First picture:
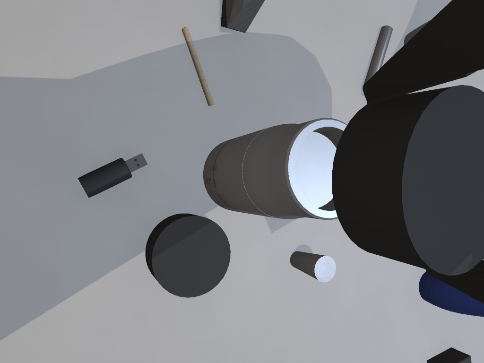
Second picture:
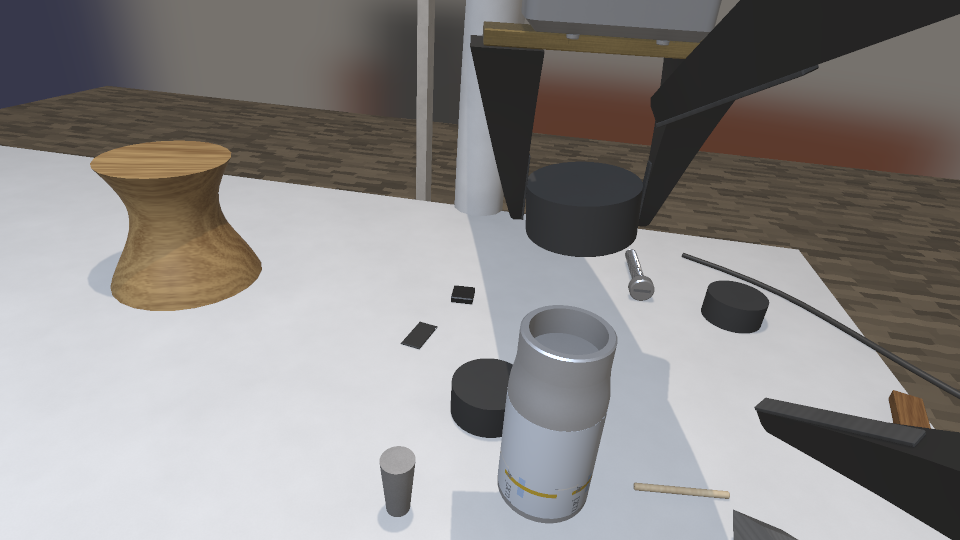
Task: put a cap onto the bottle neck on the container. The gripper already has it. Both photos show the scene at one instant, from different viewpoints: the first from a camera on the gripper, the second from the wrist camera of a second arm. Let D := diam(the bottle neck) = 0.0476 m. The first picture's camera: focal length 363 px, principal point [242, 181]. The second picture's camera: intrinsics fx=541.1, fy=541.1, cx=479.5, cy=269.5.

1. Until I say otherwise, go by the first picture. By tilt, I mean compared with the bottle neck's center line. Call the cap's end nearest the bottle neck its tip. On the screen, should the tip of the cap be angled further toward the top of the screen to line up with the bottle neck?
No

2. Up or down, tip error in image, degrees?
Up 4°

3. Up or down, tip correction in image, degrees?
Down 4°

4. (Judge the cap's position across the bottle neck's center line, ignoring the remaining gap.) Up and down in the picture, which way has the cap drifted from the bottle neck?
Down

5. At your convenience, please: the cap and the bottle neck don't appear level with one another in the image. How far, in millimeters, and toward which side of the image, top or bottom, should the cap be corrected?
Toward the top, 4.3 mm

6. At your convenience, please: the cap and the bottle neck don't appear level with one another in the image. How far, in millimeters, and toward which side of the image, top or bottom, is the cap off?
Toward the bottom, 4.3 mm

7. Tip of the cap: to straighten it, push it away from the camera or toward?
Away

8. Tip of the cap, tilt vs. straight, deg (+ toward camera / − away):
5°

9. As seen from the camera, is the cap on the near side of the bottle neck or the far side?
near

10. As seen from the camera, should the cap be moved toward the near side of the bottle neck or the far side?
far
